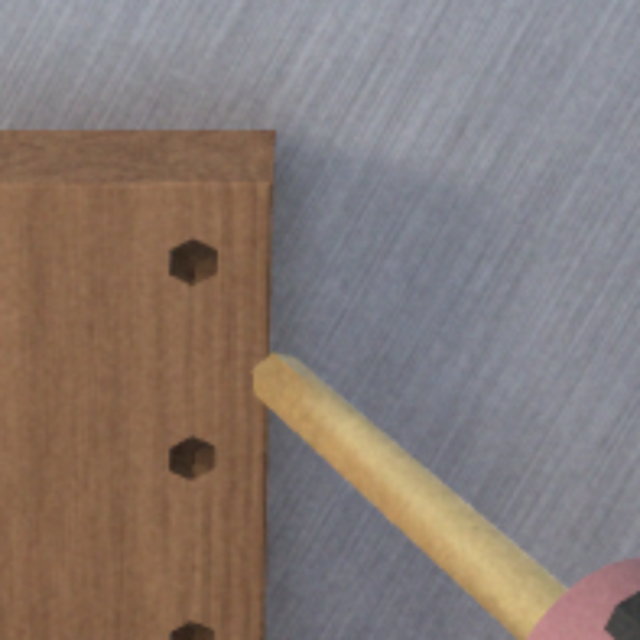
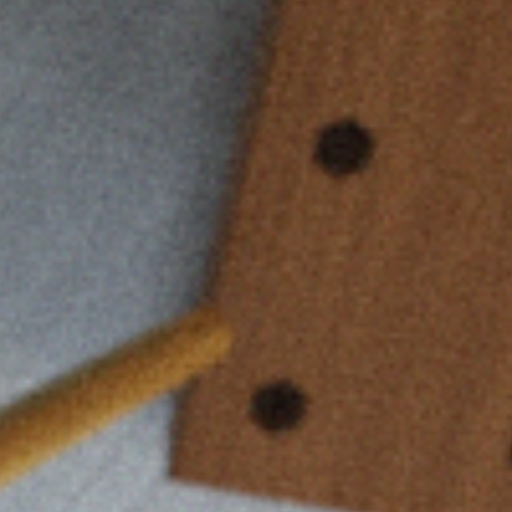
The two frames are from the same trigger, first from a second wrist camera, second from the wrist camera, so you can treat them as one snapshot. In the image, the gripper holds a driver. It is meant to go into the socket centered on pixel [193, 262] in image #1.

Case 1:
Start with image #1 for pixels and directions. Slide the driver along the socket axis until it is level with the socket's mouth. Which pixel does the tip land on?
(275, 328)
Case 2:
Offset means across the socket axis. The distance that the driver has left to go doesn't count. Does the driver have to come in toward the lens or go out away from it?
in
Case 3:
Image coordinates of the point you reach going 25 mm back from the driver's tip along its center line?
(353, 445)
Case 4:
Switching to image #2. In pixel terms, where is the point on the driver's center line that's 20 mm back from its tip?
(130, 374)
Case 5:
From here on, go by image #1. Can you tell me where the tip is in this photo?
(273, 374)
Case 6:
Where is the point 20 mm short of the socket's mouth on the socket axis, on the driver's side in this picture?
(182, 325)
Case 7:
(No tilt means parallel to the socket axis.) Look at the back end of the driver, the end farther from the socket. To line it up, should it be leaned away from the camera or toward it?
Away
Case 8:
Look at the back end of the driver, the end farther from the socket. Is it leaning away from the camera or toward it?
Toward it
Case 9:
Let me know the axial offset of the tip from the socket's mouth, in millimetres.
14.0
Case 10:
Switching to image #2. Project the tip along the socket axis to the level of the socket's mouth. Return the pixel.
(202, 305)
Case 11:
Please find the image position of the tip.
(205, 333)
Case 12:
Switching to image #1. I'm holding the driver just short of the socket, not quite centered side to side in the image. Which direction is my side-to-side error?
Rightward.
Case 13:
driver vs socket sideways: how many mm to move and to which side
12.0 mm, left
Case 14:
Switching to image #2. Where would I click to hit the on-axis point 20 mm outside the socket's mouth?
(288, 455)
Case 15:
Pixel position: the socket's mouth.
(278, 407)
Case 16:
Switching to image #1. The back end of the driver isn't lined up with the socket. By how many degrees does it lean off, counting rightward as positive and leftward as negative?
+23°
